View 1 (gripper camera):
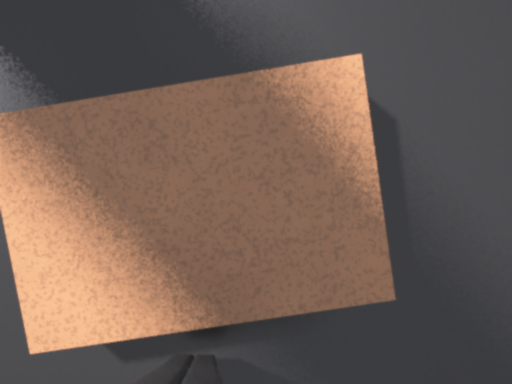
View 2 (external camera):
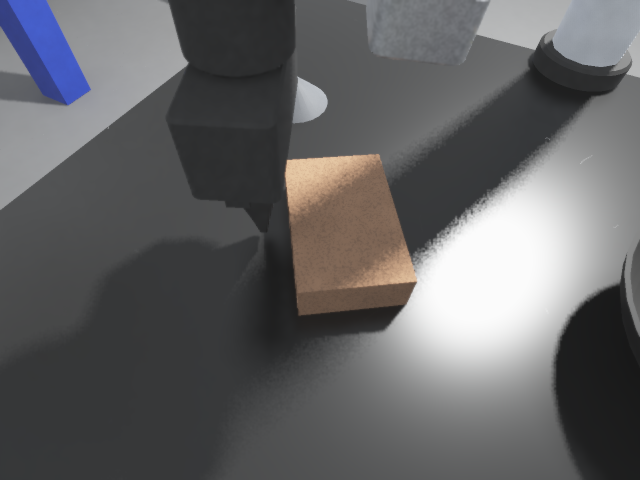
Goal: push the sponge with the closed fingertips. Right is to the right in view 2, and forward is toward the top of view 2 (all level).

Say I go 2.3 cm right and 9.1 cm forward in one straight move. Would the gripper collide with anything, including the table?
Yes
